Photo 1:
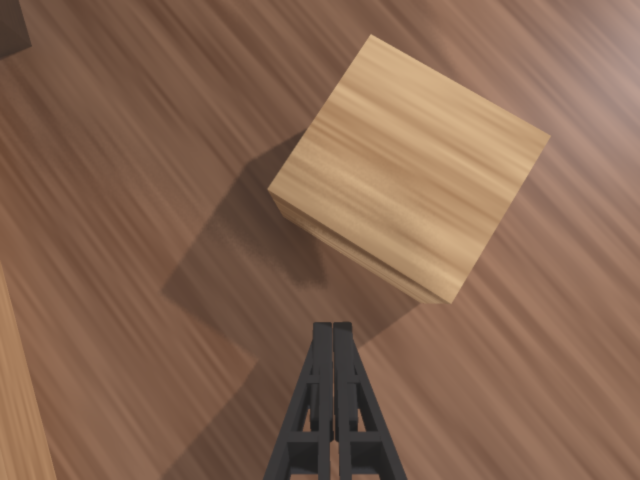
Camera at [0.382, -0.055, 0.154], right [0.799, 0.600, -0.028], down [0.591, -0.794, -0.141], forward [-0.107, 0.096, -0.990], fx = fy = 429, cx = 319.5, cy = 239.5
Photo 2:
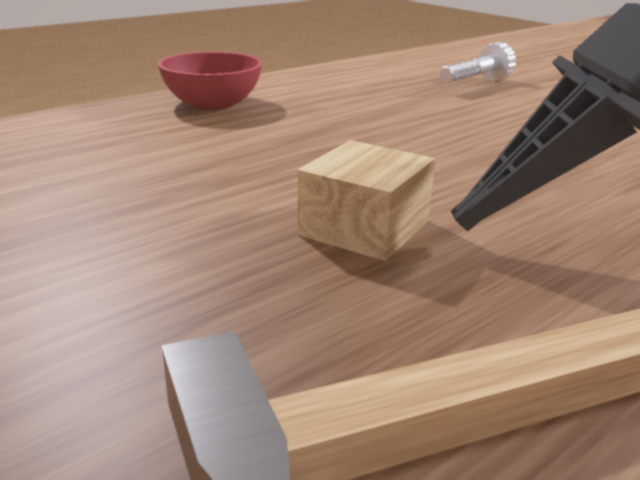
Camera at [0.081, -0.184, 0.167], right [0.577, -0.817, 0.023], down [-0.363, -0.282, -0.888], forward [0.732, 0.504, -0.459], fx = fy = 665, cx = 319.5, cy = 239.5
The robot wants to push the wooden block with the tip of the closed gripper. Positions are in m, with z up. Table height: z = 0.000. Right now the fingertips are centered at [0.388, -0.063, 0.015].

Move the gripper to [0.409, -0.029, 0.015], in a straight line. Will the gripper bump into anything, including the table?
Yes.
